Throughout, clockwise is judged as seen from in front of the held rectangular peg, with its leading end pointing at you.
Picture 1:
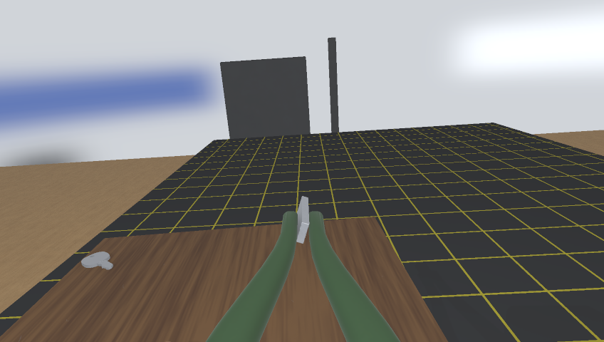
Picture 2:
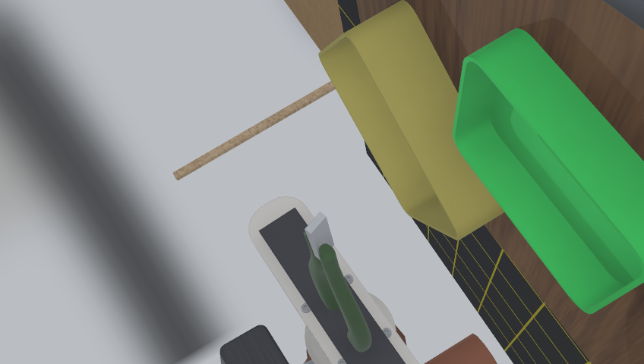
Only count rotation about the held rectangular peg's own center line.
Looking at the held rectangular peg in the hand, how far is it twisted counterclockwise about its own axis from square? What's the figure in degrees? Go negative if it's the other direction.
16.1

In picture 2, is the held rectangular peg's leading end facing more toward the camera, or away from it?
Toward

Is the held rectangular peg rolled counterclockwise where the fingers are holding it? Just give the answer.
Yes
